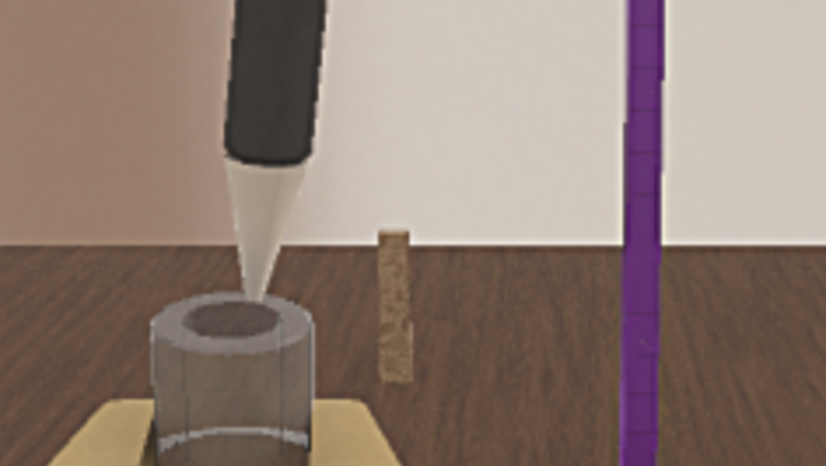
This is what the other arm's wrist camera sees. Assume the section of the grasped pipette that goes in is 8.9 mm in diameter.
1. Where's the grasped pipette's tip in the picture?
(253, 298)

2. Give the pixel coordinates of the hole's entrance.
(231, 319)

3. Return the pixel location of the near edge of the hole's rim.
(231, 338)

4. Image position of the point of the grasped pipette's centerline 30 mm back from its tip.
(279, 19)

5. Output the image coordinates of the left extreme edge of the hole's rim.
(182, 320)

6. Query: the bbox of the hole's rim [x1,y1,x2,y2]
[182, 302, 280, 338]

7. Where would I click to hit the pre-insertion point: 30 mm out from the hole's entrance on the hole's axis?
(225, 35)

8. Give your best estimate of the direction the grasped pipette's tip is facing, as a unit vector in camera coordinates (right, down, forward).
[-0.10, 0.96, 0.28]

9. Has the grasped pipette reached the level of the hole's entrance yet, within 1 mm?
yes

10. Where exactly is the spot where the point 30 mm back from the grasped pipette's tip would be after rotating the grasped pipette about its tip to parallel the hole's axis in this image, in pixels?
(248, 21)

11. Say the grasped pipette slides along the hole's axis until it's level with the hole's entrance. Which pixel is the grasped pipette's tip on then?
(253, 300)

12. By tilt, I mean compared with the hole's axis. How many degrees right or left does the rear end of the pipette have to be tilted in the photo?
6° left.

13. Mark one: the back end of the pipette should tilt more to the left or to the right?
left

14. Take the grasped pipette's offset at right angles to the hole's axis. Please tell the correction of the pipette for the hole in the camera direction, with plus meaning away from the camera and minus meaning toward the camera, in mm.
-5.4 mm

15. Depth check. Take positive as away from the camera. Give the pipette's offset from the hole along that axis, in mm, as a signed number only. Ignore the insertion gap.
+5.4

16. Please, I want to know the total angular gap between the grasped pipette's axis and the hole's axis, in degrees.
7 deg
